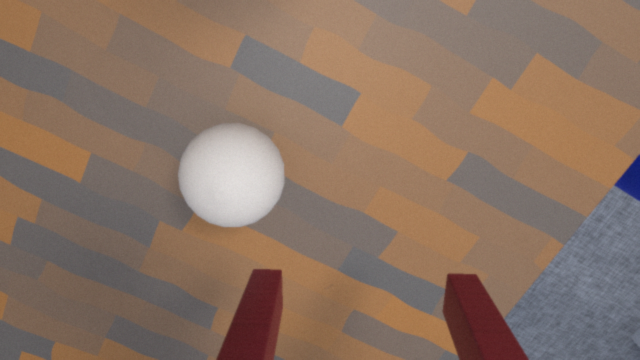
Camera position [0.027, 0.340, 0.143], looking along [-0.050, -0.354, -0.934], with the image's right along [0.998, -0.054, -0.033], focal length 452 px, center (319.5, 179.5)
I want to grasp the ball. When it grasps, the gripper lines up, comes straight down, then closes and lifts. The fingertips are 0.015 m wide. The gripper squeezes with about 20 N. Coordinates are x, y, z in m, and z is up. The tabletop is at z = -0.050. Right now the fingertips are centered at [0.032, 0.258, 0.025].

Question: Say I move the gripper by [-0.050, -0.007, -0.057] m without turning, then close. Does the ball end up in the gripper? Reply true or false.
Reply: false
